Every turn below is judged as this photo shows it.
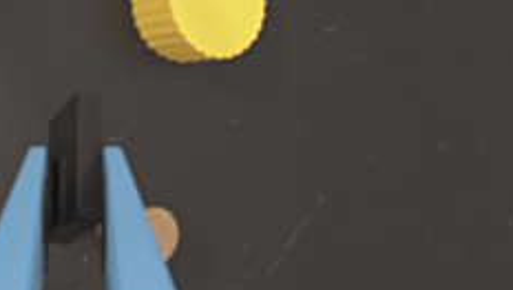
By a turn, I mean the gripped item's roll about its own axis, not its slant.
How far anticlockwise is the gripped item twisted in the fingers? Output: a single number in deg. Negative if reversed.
-25
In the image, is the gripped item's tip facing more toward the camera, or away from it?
away
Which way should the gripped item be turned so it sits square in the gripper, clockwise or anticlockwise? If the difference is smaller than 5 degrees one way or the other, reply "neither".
anticlockwise
